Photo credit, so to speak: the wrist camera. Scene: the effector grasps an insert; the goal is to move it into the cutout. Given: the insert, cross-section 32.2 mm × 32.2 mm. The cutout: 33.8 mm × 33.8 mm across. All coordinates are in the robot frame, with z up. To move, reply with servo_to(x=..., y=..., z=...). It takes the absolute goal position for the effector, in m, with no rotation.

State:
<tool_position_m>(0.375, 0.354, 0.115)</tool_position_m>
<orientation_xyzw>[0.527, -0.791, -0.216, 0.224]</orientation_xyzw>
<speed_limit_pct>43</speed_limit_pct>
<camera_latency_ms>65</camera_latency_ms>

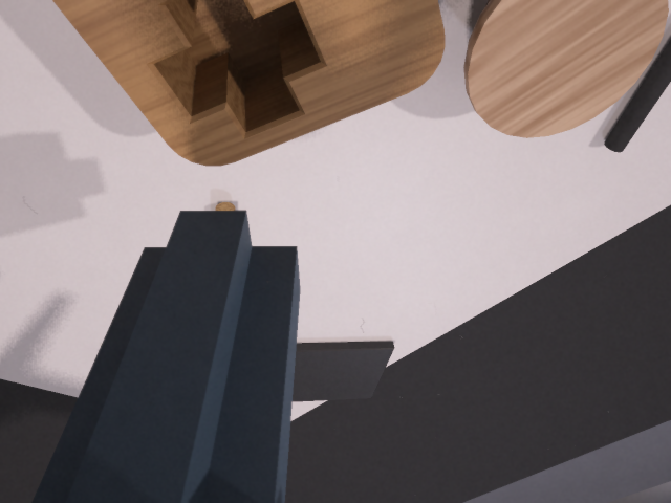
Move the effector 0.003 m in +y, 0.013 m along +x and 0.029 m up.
servo_to(x=0.388, y=0.357, z=0.144)
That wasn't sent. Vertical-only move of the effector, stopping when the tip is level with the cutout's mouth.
servo_to(x=0.375, y=0.354, z=0.082)
